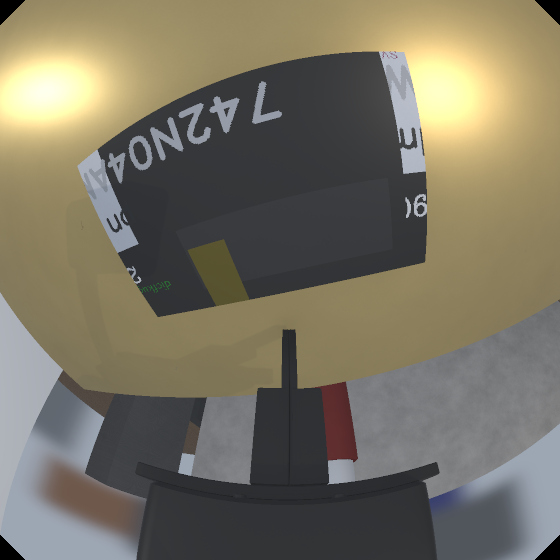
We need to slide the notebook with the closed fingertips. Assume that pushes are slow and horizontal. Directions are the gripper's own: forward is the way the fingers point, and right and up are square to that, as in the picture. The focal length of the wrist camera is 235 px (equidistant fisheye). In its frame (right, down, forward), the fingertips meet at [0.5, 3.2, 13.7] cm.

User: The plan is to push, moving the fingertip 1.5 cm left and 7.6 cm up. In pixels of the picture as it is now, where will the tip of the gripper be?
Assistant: [257, 206]

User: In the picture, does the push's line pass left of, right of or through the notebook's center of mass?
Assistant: Through it

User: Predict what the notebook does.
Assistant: It slides along with almost no turn.
